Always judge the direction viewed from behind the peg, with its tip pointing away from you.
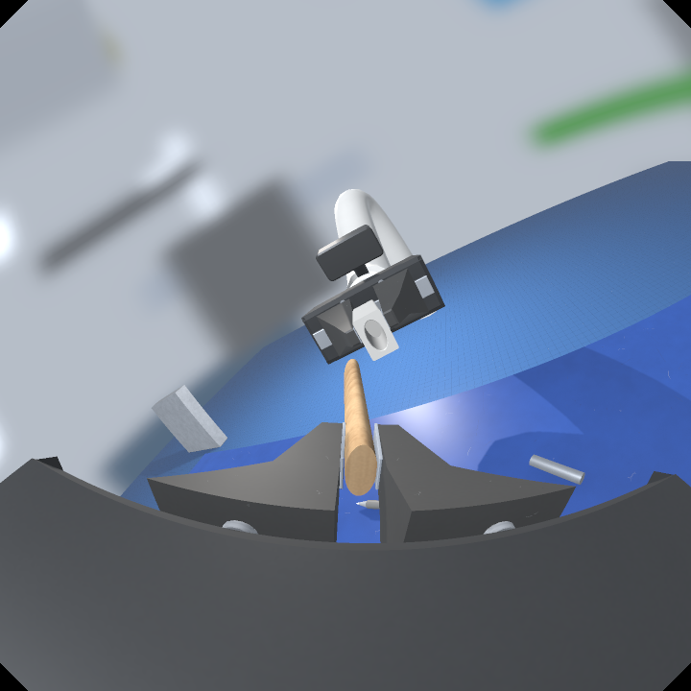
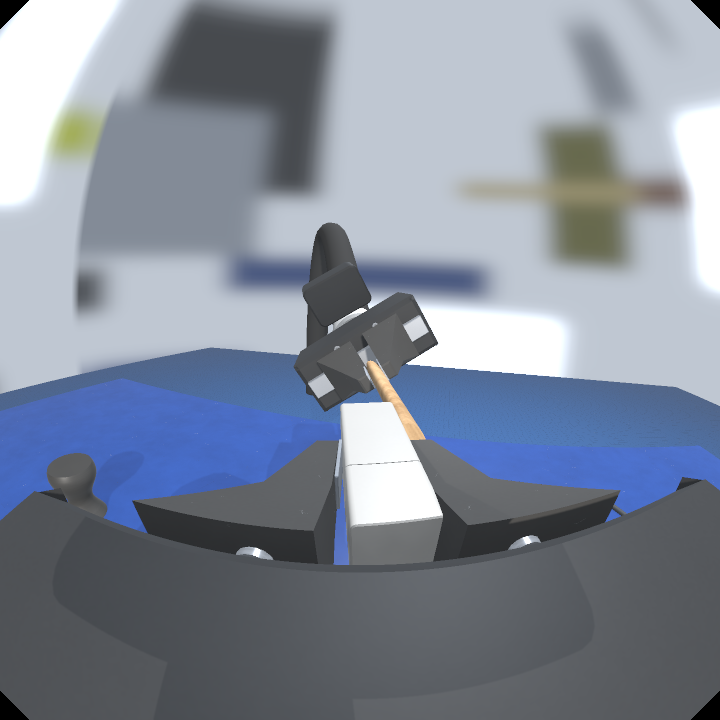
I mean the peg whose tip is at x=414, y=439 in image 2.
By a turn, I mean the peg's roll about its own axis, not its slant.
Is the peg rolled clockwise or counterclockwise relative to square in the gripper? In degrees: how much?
Clockwise, 1 deg
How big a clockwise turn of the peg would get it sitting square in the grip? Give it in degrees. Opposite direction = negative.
-1
